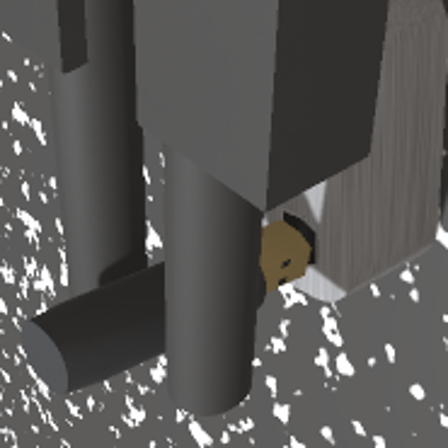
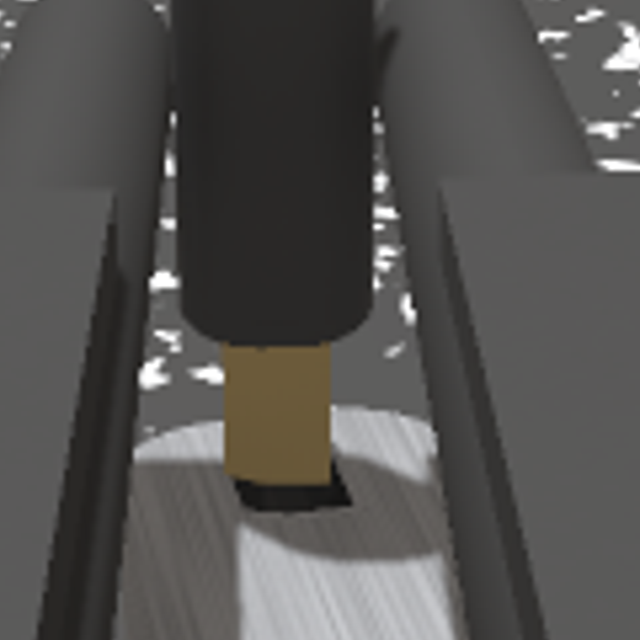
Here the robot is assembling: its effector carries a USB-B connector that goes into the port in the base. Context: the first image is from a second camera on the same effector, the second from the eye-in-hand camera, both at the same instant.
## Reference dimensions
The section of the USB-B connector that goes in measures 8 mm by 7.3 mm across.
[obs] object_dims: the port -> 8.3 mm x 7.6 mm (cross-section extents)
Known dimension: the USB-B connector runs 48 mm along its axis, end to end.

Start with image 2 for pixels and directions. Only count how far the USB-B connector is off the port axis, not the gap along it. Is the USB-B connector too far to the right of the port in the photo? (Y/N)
N

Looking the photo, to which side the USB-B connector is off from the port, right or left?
Left

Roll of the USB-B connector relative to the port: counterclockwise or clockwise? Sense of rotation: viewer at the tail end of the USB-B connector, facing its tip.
Clockwise

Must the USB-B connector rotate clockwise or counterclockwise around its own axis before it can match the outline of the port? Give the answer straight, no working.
Counterclockwise

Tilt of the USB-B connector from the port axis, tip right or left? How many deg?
0°

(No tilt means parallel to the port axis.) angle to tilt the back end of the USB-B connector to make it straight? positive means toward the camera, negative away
-3°
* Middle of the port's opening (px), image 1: (299, 240)
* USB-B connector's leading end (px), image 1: (293, 249)
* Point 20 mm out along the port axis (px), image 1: (207, 284)
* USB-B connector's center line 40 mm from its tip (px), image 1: (93, 336)
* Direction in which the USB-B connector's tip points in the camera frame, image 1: [0.77, -0.33, 0.54]
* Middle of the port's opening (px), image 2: (288, 482)
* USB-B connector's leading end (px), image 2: (277, 454)
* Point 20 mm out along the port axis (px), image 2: (286, 232)
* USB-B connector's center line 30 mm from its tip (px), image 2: (273, 72)
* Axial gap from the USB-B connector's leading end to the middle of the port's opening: 2 mm
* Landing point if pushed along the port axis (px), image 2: (277, 478)
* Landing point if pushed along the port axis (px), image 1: (302, 245)

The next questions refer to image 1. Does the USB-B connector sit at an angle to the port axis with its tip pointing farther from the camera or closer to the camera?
Farther
